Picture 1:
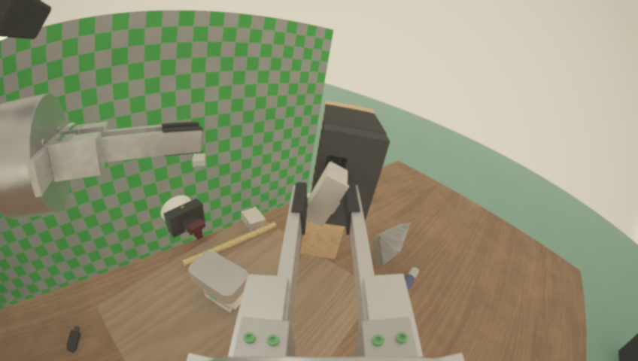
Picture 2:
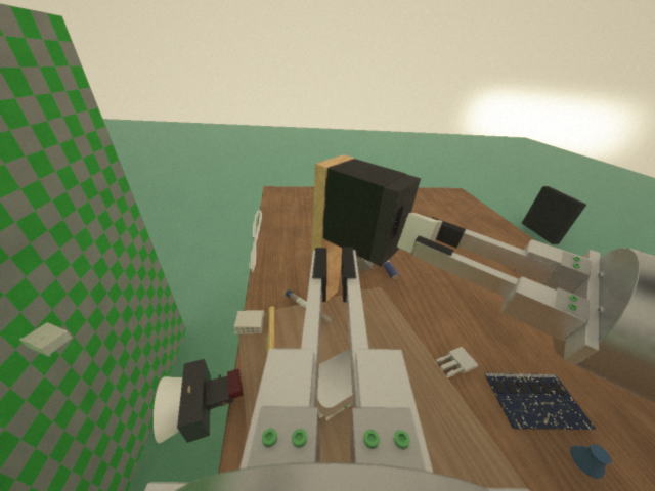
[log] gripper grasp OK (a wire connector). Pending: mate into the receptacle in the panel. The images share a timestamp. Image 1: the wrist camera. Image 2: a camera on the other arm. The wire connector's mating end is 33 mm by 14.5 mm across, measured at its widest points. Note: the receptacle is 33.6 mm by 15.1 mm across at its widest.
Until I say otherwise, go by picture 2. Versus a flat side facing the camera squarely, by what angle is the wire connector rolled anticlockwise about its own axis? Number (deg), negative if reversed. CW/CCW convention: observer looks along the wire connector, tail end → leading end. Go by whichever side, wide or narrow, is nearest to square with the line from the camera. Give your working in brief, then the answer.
Across its leading end, its midline runs from (400, 246) to (412, 212)
Square to the camera, that would run from (398, 246) to (413, 213)
So it's rolled about 12° anticlockwise
So: 12
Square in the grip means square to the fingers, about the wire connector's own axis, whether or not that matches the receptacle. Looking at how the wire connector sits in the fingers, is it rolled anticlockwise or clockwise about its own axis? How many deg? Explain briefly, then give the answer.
Across its leading end, its midline runs from (400, 246) to (412, 212)
Square in the fingers, that would run from (404, 243) to (407, 215)
So it's rolled about 28° clockwise
So: clockwise, 28°
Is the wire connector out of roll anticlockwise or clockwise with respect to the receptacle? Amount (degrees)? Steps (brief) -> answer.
Across its leading end, its midline runs from (400, 246) to (412, 212)
Matched to the receptacle, that would run from (402, 245) to (409, 213)
So it's rolled about 18° clockwise
So: clockwise, 18°
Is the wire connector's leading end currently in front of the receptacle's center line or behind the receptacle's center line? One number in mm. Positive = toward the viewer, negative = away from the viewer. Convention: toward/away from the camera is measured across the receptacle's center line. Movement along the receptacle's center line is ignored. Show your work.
Picture 2: leading end at (405, 230), receptacle at (396, 223)
Picture 1: leading end at (327, 184), receptacle at (332, 176)
Let g be the gap along the axis, d the offset away from picture 2's camera, and s the offset downward in picture 2
s ≈ 2.5 mm
In picture 2 it looks 9.9 mm out along the axis: 0.96 g + 0.29 d = 9.9
In picture 1 it looks -3.6 mm across the axis (right is positive): 0.76 d - 0.65 s = -3.6
Solving: g = 11.1 mm, d = -2.6 mm
So: 2.6
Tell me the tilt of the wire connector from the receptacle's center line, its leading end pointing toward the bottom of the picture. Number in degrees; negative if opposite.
0
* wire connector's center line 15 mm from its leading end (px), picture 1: (325, 194)
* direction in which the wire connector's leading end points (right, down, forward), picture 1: [0.12, -0.43, 0.89]
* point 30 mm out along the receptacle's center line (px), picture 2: (427, 235)
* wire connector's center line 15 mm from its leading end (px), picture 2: (421, 236)
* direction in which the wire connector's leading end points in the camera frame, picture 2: [-0.73, -0.39, 0.56]
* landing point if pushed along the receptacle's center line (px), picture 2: (394, 225)
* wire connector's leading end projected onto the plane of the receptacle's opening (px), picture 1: (328, 177)
